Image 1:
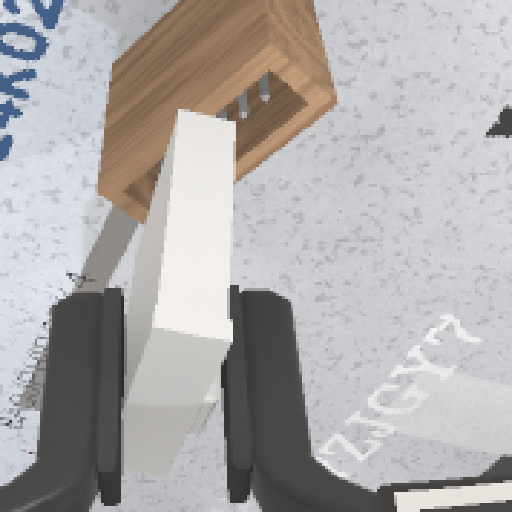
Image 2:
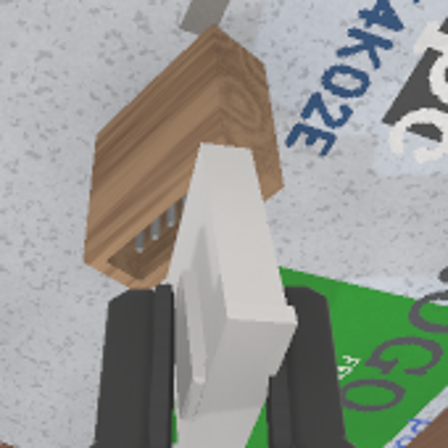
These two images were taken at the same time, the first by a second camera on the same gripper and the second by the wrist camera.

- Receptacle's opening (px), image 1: (212, 149)
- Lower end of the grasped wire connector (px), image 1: (182, 190)
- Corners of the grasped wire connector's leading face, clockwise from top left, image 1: (179, 107), (235, 119), (185, 261), (136, 251)
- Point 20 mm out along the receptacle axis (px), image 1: (217, 292)
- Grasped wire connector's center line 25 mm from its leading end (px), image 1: (161, 397)
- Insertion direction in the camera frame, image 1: [0.04, -0.63, 0.77]
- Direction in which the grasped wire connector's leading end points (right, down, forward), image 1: [0.10, -0.68, 0.72]
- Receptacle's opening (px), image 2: (179, 226)
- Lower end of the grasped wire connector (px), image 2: (205, 219)
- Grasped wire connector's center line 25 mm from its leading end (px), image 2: (229, 392)
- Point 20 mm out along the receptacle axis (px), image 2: (181, 362)
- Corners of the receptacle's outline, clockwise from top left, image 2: (105, 261), (223, 162), (259, 188), (141, 281)
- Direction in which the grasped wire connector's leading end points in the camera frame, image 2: [-0.08, -0.61, 0.79]
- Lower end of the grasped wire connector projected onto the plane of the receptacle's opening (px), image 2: (204, 204)
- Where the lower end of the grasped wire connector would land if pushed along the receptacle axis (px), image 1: (182, 175)
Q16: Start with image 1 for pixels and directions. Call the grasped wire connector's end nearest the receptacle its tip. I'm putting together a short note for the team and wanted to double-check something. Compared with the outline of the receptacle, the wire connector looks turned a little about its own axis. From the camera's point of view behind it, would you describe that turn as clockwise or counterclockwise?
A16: Counterclockwise
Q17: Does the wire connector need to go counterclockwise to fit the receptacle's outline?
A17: No
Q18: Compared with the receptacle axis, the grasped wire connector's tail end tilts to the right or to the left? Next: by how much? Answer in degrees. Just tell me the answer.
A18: Left, 4°
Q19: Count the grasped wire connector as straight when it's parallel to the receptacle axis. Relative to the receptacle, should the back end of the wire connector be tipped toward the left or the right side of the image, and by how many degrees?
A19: Toward the right side, 4 degrees
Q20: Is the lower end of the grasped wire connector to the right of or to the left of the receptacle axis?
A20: Left
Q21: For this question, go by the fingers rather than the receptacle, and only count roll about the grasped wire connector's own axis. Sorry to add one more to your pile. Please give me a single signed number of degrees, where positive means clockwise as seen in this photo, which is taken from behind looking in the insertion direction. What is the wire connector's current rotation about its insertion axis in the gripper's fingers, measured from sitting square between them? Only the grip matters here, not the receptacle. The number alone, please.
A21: 13
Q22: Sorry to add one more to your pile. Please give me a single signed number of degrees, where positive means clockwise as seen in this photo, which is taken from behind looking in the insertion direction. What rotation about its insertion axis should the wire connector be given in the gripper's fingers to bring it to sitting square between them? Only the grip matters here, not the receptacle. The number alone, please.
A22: -13
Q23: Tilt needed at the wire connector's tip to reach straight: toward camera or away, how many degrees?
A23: Away, 4°
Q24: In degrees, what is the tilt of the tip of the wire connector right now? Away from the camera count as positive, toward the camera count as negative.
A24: -4°
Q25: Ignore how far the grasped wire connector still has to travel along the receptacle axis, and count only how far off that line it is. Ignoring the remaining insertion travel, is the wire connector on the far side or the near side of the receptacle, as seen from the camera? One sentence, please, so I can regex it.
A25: It is on the far side.
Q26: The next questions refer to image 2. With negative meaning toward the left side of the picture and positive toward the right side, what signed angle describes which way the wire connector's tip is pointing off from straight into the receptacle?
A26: -3°
